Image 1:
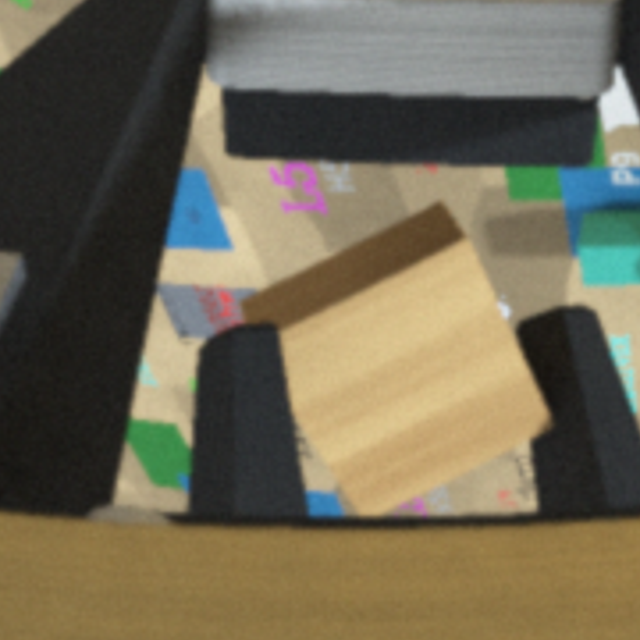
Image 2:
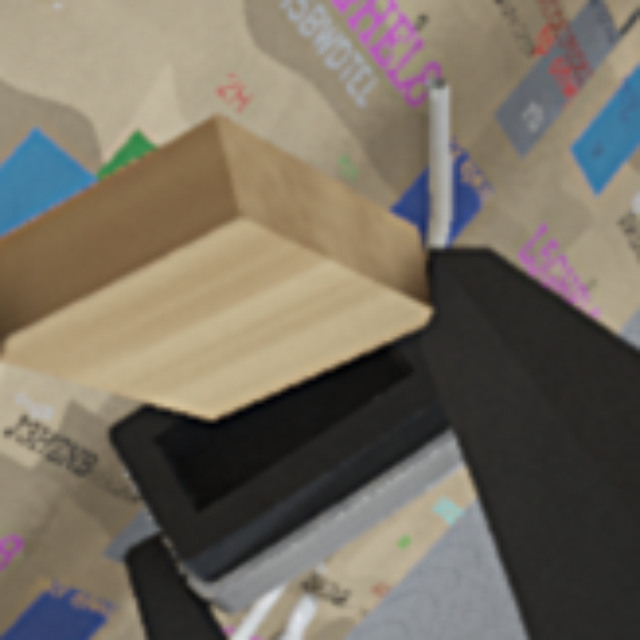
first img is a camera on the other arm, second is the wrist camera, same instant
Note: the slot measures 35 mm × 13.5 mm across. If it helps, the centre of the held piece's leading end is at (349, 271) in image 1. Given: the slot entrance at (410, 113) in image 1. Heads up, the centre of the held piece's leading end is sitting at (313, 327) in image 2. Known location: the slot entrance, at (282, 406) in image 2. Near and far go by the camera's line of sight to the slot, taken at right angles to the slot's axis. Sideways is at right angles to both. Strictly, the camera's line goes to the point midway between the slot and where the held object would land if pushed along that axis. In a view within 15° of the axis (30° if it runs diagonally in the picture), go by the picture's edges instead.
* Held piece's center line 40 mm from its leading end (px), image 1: (445, 447)
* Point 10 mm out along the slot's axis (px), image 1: (409, 175)
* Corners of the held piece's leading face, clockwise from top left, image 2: (194, 336), (417, 228), (445, 315), (213, 419)
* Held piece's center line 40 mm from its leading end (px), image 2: (102, 243)
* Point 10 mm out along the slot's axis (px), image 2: (265, 378)
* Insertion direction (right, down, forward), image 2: [0.33, 0.52, 0.79]
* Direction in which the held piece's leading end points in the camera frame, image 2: [0.62, 0.29, 0.73]
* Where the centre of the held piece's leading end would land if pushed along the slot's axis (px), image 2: (348, 399)
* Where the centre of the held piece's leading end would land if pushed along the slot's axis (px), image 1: (348, 131)

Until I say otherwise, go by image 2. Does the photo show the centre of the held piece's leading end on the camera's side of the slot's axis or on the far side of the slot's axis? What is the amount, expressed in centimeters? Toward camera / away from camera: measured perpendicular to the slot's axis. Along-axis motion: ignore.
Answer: Camera's side, 0.40 cm

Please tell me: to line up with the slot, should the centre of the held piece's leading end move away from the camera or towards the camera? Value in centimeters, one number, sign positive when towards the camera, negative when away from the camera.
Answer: -0.40

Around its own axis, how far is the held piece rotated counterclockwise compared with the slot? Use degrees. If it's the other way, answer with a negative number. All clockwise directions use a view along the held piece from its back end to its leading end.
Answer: -20

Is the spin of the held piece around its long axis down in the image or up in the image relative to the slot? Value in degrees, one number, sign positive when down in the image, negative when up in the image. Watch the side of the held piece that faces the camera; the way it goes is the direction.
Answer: 20

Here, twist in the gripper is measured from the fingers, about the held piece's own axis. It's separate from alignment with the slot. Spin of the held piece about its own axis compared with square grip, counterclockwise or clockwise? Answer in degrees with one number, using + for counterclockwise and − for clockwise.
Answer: 14

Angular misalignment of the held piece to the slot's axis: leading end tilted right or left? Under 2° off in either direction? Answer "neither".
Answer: Right

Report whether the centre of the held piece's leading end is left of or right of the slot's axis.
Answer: Right

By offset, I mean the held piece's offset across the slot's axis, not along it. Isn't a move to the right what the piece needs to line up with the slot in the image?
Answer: No
